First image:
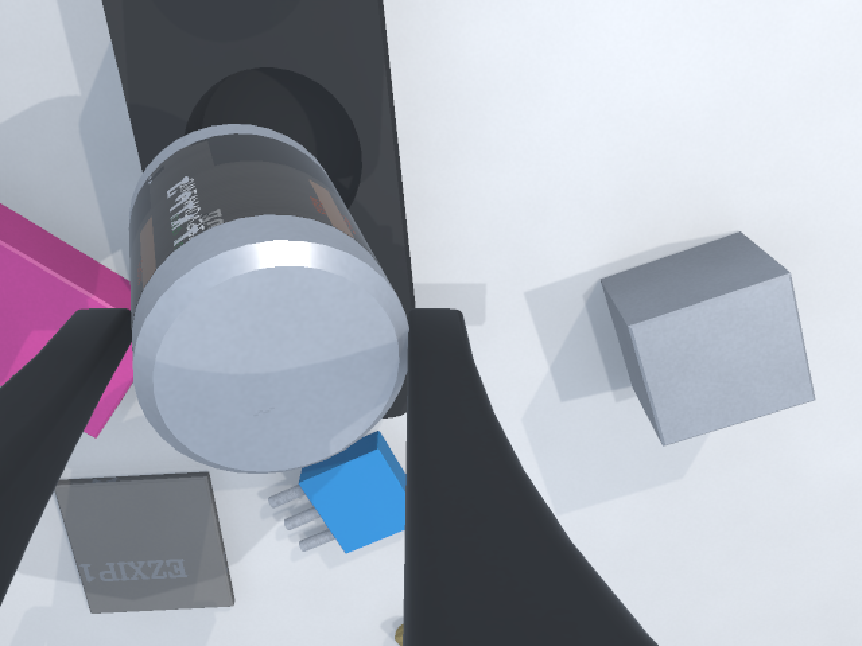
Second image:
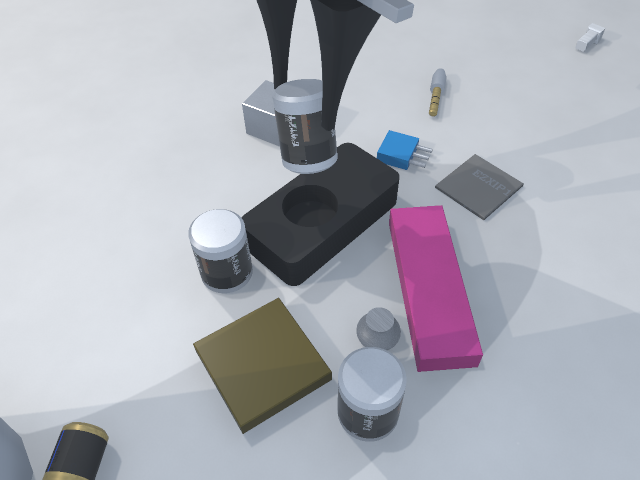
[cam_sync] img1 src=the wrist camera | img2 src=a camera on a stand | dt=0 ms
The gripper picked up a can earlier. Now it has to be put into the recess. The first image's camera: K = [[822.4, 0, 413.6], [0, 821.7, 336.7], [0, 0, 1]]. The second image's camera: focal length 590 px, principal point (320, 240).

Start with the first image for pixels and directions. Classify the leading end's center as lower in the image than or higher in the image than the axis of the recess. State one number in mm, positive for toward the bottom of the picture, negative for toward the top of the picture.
1.4

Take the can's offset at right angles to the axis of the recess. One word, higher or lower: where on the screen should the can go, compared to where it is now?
higher

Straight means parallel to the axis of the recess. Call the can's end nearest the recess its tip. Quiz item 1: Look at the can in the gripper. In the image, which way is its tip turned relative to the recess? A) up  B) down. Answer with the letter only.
A

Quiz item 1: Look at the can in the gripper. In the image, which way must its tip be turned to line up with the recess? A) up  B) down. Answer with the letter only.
B

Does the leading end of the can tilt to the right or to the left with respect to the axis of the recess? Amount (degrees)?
left, 17°

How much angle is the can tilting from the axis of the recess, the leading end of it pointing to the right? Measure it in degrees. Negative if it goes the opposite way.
-17
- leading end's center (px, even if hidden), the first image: (236, 219)
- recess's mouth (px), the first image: (272, 160)
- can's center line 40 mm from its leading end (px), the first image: (276, 357)
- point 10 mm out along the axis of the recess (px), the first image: (264, 172)
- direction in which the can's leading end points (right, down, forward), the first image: [-0.29, -0.51, 0.81]
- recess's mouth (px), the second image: (310, 205)
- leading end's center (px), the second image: (310, 162)
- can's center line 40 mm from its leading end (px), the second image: (302, 94)
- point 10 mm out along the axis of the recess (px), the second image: (309, 194)
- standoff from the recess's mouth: 35.6 mm
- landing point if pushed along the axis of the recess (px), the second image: (312, 204)
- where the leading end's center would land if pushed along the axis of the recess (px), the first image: (272, 168)

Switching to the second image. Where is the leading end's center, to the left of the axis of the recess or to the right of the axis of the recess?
right

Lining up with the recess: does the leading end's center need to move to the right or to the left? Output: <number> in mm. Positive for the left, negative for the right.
1.2

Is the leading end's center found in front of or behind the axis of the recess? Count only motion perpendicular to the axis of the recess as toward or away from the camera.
behind
